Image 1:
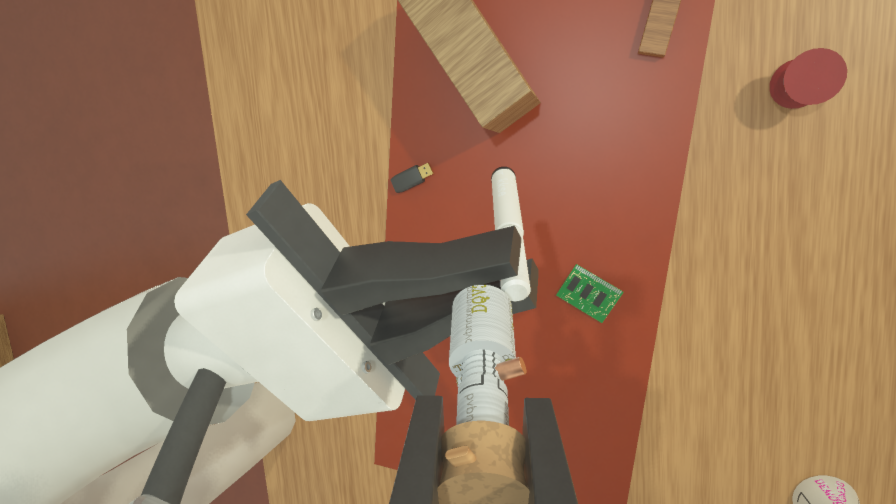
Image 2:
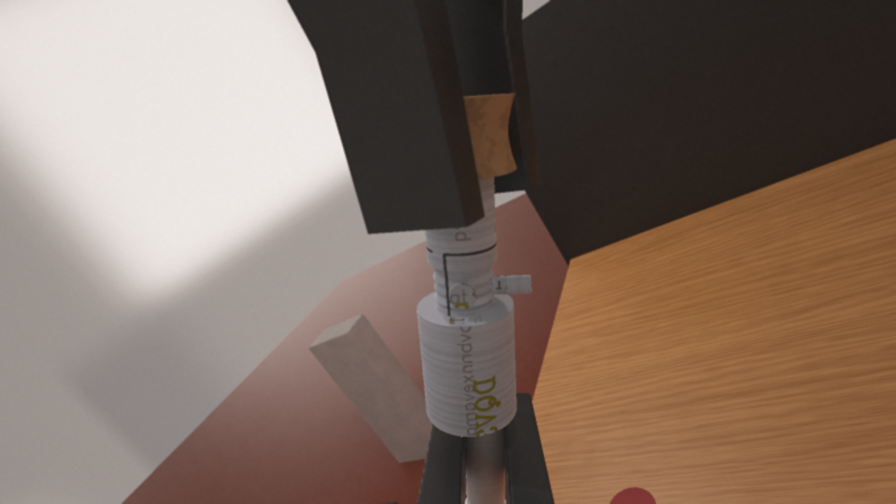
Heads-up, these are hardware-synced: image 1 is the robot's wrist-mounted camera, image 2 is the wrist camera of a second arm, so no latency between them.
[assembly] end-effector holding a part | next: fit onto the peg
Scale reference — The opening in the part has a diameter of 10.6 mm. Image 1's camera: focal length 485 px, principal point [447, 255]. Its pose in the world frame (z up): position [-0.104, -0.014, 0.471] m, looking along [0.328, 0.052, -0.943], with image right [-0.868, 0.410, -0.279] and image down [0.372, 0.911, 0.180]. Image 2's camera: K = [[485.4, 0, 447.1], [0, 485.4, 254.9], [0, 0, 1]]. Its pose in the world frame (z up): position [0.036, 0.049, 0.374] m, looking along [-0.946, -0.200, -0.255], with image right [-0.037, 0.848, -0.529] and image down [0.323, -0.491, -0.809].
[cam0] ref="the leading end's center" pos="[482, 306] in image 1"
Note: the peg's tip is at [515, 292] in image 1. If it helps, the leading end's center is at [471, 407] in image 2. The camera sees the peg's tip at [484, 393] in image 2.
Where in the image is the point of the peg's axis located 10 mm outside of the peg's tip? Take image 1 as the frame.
[518, 313]
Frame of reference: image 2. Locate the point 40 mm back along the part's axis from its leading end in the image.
[460, 233]
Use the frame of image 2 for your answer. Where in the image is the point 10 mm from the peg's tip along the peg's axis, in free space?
[483, 357]
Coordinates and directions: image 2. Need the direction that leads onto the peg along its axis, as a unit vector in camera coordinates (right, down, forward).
[0.04, 0.95, 0.32]
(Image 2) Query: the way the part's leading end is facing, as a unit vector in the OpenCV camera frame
[0.07, 0.95, 0.32]
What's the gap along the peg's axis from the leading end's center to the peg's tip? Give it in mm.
4.2 mm
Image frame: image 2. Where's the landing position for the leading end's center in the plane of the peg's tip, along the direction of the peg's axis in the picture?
[471, 423]
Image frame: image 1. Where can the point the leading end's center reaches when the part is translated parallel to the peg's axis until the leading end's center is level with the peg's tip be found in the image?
[481, 298]
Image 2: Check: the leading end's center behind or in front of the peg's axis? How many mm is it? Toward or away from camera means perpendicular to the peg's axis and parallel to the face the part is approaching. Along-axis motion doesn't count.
In front, 11.4 mm
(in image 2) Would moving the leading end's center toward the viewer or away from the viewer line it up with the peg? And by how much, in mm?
Away, 11.4 mm
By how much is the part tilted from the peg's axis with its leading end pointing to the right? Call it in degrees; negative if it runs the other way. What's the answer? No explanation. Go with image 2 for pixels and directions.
2
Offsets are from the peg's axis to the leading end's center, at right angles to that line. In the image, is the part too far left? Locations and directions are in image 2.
Yes
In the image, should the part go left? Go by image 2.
No
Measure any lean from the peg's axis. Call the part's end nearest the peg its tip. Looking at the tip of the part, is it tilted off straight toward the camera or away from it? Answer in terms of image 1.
Away
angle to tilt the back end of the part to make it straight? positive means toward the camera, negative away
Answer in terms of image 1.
-2°
